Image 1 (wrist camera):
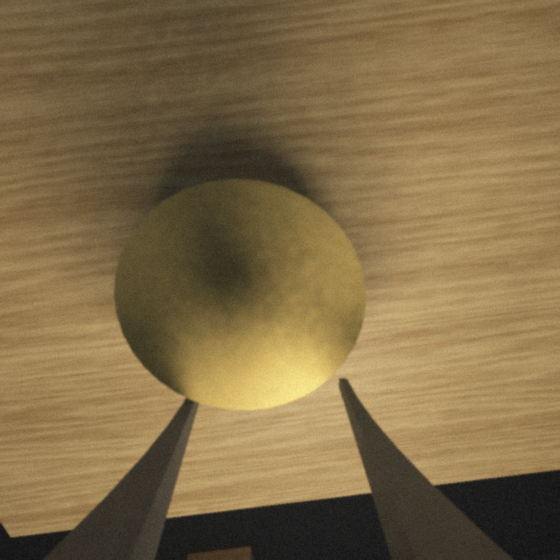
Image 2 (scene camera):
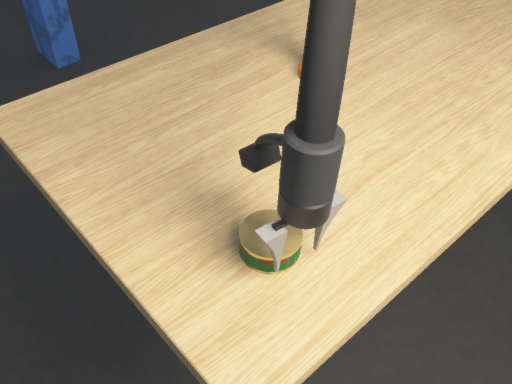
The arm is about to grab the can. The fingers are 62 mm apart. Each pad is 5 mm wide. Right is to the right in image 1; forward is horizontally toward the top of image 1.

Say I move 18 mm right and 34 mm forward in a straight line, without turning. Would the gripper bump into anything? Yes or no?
Yes
